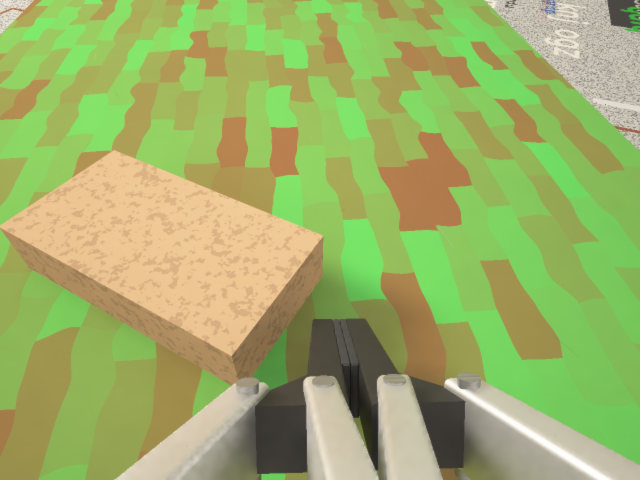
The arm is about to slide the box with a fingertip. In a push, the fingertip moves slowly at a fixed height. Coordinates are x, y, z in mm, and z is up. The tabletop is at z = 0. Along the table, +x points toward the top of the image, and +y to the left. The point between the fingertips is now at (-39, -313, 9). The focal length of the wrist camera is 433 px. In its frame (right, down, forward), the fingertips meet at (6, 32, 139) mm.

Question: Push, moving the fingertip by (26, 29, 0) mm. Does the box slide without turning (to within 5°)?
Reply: No

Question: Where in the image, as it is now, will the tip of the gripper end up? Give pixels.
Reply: (257, 274)

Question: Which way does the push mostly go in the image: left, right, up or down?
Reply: left

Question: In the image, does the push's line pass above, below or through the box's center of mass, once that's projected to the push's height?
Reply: Above it

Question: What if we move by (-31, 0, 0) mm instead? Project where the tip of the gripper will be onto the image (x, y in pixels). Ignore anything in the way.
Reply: (342, 440)
